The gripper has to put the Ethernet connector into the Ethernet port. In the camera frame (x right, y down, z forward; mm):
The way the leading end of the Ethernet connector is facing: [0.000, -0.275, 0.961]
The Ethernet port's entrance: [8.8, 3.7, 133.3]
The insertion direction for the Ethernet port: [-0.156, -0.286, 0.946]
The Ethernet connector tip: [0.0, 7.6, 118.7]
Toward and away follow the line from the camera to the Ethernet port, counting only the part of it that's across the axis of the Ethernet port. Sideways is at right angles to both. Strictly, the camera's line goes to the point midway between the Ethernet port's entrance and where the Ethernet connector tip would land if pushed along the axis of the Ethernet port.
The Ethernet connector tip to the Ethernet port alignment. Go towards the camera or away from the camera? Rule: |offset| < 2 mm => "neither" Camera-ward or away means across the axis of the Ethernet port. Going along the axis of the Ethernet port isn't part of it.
away

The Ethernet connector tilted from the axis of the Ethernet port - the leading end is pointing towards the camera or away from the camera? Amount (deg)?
away, 5.1°

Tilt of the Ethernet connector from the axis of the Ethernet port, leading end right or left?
right

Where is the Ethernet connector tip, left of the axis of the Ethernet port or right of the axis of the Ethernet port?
left
